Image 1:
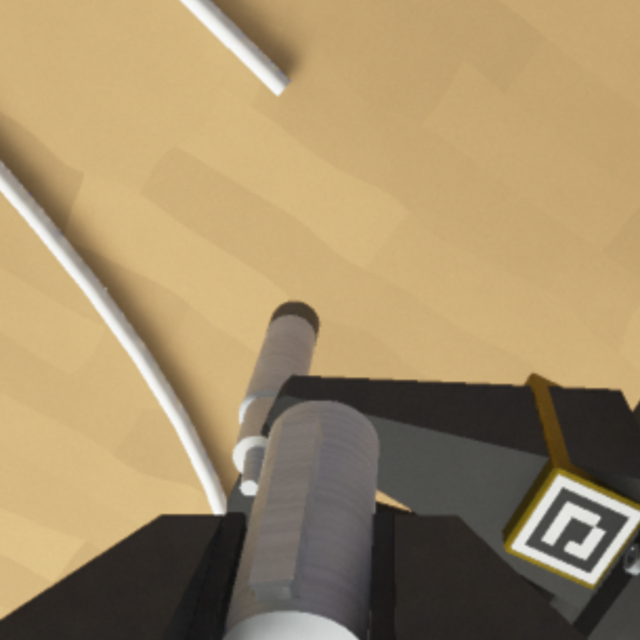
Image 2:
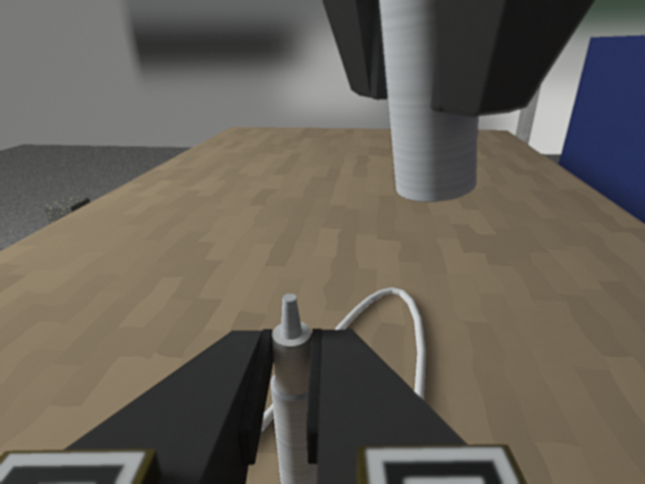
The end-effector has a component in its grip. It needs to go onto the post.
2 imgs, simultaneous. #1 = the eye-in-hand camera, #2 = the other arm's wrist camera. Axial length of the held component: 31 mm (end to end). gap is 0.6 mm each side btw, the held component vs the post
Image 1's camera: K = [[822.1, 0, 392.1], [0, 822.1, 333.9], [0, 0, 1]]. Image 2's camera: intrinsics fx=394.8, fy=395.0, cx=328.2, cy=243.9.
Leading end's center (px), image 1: (324, 442)
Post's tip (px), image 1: (249, 488)
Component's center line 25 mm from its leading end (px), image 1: (301, 606)
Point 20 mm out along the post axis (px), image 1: (227, 568)
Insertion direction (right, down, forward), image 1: [0.00, -0.39, 0.92]
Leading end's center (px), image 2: (435, 186)
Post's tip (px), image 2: (289, 297)
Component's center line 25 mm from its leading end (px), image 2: (429, 26)
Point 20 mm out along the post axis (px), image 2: (283, 209)
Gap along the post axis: 25 mm
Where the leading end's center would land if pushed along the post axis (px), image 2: (422, 304)
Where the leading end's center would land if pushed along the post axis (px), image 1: (336, 358)
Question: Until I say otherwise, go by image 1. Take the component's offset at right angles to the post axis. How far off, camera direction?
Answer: 26 mm too close to the camera.
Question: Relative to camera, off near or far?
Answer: Near
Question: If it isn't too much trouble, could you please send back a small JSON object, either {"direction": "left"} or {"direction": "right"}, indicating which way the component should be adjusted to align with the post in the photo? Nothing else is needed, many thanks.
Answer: {"direction": "left"}
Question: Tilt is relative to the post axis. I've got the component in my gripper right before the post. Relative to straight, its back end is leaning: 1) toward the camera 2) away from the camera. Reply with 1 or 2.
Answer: 2
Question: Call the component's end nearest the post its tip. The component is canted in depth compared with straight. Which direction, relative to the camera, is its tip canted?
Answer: Toward the camera
